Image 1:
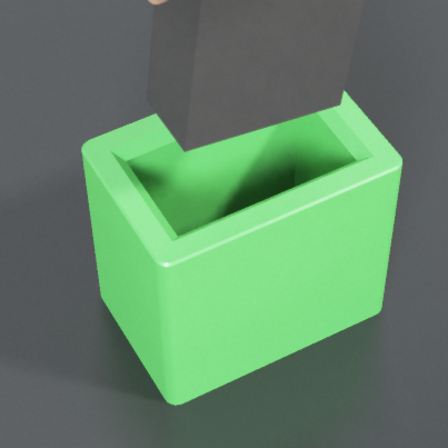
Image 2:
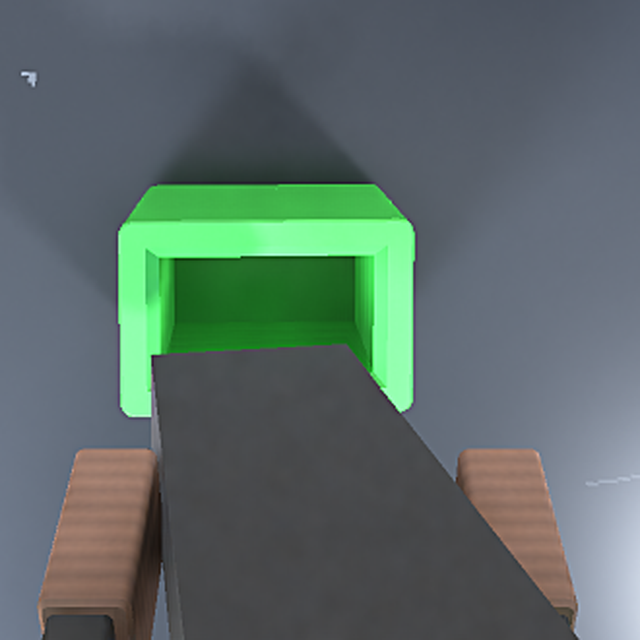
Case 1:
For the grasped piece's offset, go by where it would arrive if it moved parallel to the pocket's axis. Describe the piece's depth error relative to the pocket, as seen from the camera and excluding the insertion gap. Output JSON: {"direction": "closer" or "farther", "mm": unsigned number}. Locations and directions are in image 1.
{"direction": "closer", "mm": 6.6}
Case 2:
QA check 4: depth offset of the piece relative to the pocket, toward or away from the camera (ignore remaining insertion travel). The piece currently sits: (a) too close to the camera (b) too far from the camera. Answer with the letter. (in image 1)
a
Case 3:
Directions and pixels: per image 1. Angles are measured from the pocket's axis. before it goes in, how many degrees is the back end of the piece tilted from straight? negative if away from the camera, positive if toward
-4°
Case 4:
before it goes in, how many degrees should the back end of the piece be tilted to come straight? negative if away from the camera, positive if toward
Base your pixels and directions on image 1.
+4°
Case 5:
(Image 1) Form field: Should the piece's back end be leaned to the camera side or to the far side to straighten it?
The back end should be leaned 4° to the camera side.
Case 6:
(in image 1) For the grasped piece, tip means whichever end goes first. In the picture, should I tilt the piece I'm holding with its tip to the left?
No
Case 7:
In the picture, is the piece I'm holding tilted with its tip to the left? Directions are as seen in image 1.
Yes
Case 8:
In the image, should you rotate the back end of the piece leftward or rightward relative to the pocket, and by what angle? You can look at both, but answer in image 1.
Leftward, 6°
